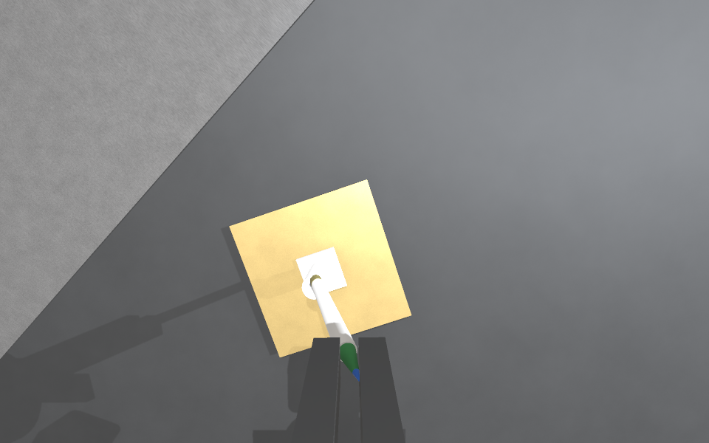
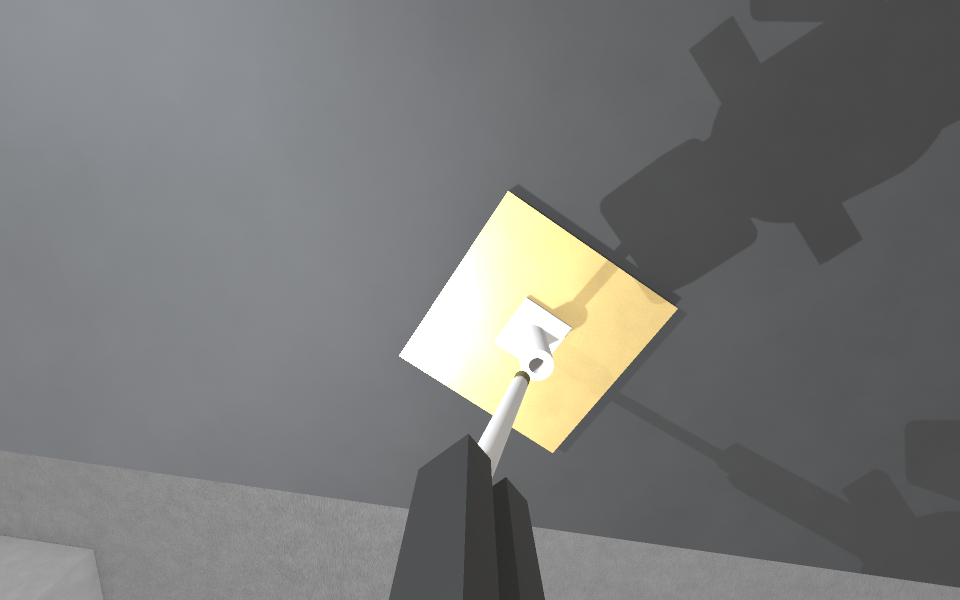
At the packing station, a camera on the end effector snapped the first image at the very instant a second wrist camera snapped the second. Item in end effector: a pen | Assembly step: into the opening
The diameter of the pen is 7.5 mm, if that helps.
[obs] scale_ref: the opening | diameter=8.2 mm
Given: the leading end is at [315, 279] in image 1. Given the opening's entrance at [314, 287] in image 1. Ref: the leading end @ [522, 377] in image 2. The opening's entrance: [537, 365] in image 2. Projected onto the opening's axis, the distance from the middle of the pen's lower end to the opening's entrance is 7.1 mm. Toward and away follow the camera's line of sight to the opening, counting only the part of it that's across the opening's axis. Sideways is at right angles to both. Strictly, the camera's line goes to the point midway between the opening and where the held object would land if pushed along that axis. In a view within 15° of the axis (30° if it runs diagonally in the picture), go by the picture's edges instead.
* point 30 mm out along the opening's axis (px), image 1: [307, 305]
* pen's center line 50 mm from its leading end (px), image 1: [328, 308]
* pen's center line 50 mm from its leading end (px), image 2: [504, 417]
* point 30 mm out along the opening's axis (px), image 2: [542, 396]
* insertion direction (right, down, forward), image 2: [0.07, -0.26, 0.96]
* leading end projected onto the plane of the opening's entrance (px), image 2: [521, 371]
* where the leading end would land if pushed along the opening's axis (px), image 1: [316, 276]

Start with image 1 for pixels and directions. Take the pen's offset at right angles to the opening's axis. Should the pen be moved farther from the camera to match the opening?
Yes

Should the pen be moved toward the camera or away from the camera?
away from the camera

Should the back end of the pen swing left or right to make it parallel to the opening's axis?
left

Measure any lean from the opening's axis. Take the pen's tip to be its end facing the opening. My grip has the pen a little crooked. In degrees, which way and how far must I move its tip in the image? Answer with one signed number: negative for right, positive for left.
-12°

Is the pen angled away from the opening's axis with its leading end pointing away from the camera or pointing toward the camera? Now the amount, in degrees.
away, 7°

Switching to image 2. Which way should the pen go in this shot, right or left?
It should go right.

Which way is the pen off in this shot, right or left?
It's off to the left.
